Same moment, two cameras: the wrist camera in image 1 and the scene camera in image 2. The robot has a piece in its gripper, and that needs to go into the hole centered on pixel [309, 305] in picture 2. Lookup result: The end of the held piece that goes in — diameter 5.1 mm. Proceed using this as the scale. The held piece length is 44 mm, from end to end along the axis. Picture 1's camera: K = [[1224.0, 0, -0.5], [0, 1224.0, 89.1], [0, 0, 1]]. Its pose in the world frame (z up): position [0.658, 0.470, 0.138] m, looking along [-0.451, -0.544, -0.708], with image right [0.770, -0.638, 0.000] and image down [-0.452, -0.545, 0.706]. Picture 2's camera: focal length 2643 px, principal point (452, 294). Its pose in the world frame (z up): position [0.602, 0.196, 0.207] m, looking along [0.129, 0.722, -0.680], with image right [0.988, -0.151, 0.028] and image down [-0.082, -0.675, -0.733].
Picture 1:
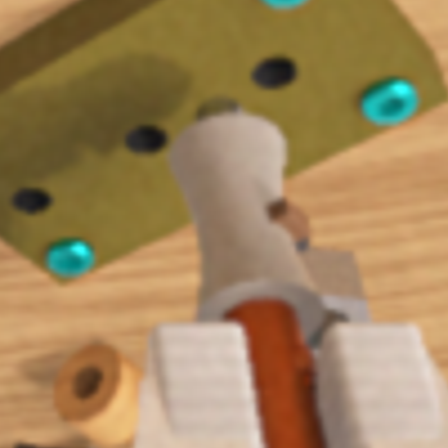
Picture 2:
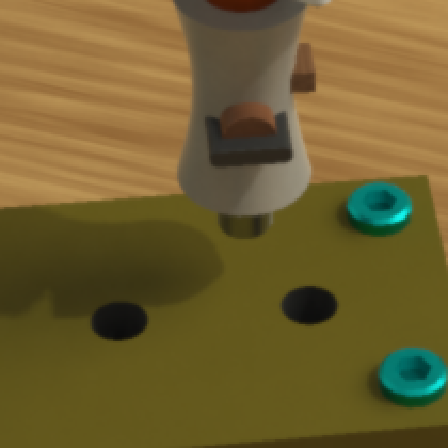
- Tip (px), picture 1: (217, 112)
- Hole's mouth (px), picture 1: (275, 73)
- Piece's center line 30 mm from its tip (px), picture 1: (264, 346)
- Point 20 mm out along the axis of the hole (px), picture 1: (306, 210)
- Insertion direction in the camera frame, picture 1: [0.00, -0.71, 0.71]
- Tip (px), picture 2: (244, 222)
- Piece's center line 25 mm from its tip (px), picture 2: (241, 5)
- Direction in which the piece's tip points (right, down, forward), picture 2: [-0.04, 0.73, 0.69]
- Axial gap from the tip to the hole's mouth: 6.5 mm
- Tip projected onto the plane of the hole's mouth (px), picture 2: (246, 273)
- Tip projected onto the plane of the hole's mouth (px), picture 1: (210, 70)
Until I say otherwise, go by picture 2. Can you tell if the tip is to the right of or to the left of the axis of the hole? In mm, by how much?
Left, 5.8 mm
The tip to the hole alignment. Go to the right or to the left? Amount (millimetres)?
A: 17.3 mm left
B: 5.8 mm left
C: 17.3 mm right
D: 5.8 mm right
D
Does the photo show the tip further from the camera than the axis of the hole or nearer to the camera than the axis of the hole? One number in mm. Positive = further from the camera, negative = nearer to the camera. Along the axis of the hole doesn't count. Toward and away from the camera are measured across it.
4.5
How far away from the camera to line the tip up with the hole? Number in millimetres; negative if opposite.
-4.5
